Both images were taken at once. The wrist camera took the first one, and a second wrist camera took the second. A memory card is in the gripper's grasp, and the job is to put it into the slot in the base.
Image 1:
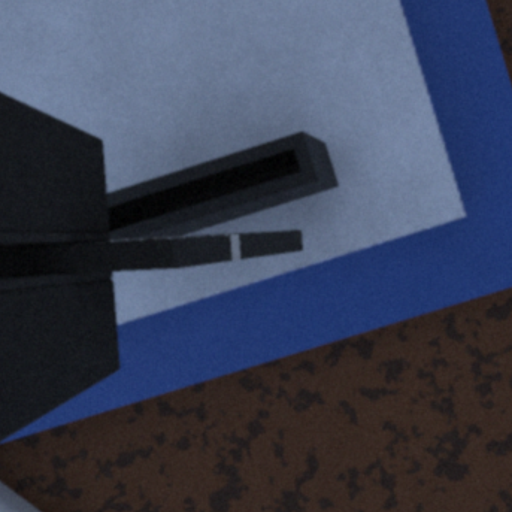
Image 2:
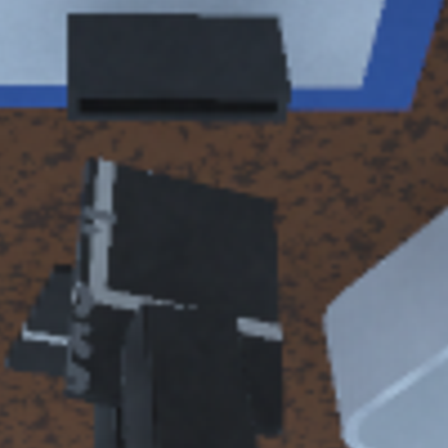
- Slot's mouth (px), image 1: (189, 194)
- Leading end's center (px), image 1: (187, 246)
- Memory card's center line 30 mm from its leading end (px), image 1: (28, 260)
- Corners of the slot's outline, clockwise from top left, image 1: (79, 216), (293, 148), (301, 171), (86, 239)
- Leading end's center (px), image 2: (180, 182)
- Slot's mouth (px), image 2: (179, 106)
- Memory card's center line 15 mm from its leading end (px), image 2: (178, 282)
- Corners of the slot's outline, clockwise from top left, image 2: (79, 98), (278, 100), (276, 114), (78, 113)
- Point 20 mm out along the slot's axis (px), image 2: (190, 235)
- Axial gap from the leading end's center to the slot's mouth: 7 mm
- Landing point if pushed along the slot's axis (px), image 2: (176, 138)
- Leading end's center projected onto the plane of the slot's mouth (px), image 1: (208, 245)
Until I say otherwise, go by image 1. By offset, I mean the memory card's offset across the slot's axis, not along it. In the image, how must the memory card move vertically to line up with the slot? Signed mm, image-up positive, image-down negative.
+5 mm
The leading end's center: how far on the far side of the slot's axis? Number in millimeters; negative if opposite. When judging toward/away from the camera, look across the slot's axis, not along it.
-2
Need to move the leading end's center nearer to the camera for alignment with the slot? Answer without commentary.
No
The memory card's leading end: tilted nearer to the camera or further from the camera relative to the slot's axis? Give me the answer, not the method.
Nearer
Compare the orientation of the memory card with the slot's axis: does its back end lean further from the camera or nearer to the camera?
Further
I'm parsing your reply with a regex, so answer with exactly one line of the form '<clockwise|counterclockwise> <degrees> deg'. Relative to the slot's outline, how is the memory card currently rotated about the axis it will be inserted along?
clockwise 14 deg
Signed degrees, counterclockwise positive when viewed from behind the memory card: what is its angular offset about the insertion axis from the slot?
-14
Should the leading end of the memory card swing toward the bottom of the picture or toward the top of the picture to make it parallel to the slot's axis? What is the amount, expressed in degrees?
Down, 2 degrees
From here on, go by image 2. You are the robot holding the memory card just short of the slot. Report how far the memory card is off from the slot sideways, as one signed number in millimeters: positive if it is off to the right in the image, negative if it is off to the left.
-1 mm
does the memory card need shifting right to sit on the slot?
yes
